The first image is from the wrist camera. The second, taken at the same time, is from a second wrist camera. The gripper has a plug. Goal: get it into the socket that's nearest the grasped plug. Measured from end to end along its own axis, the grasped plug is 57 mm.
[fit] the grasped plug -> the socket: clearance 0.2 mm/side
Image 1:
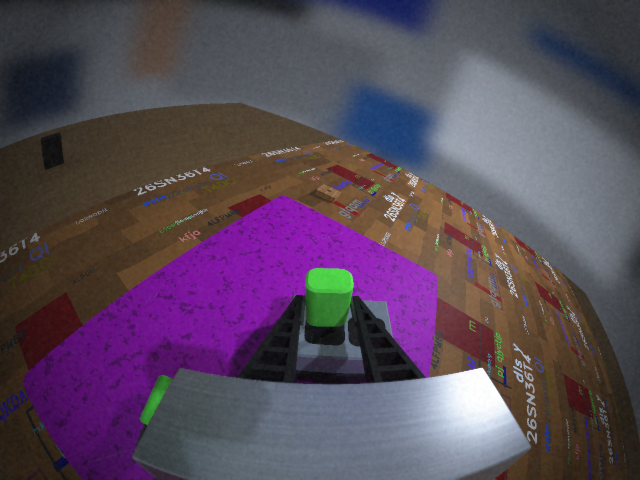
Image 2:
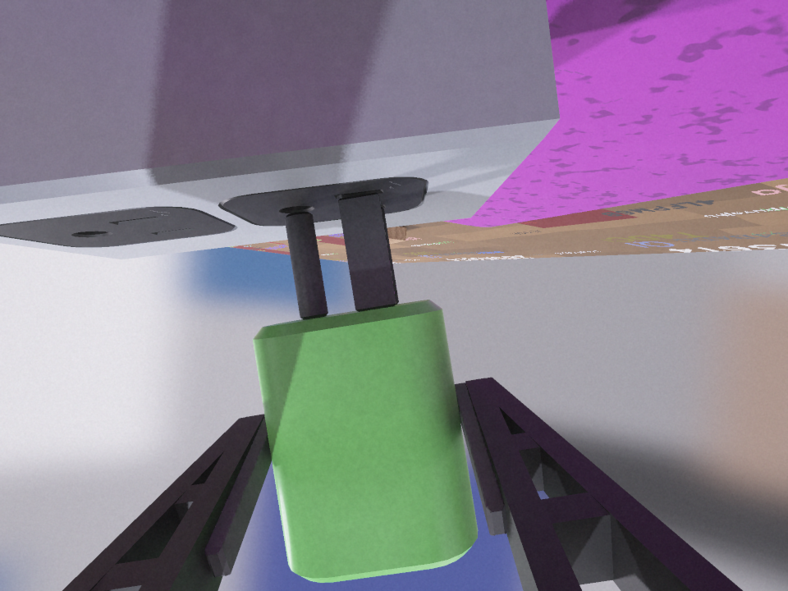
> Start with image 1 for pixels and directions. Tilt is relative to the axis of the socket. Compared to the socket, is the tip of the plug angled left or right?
Right.
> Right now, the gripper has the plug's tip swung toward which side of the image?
Right
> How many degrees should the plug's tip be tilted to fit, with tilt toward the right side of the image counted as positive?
-2°
